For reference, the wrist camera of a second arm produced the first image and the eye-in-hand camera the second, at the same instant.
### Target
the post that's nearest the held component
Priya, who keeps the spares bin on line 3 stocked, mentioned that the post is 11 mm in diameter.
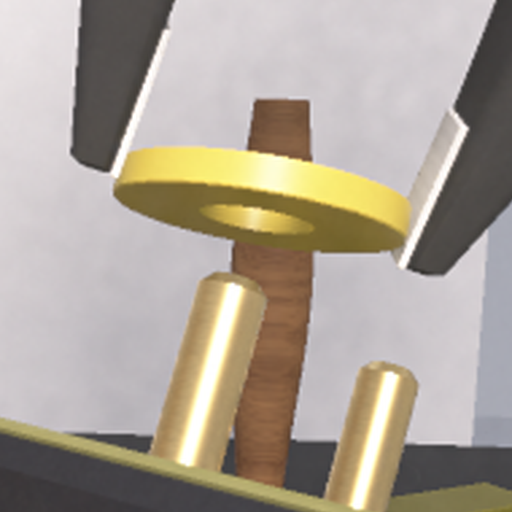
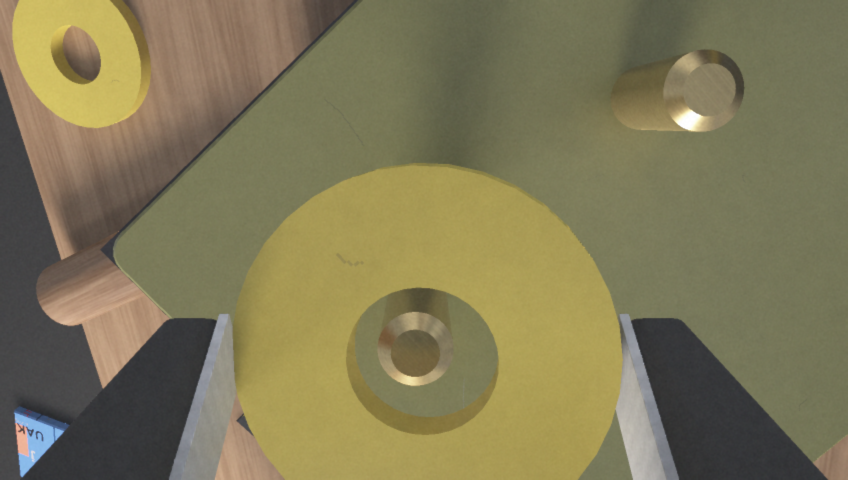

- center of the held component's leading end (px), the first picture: (256, 219)
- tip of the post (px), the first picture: (236, 278)
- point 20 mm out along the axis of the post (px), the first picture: (270, 157)
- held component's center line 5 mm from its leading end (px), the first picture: (262, 189)
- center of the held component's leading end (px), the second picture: (426, 348)
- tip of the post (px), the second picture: (415, 353)
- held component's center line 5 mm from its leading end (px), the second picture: (421, 361)
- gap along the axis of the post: 11 mm
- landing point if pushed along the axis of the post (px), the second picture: (425, 324)
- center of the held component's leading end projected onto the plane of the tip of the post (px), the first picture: (238, 284)
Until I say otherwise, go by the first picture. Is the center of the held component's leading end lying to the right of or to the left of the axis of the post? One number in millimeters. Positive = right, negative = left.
1
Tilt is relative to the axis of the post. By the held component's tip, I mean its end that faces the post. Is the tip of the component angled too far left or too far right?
Too far right
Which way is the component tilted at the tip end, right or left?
Right
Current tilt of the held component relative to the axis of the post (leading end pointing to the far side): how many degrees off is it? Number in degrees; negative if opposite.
1.6
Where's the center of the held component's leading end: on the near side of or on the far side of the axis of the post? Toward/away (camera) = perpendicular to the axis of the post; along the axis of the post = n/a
far side
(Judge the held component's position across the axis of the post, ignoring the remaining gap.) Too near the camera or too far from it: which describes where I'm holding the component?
Too far from it.
